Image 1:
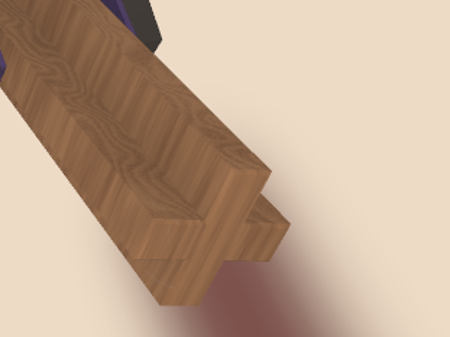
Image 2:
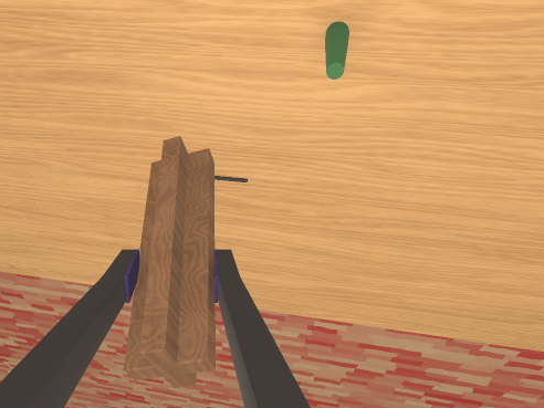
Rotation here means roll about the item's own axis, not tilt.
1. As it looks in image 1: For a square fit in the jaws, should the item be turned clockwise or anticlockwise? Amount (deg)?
17° anticlockwise
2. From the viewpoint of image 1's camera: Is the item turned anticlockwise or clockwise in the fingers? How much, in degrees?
17° clockwise
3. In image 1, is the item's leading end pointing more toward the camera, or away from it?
Toward
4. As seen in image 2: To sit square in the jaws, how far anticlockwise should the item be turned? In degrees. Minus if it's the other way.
-17
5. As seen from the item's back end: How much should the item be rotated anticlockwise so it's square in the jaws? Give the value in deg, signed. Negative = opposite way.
-17
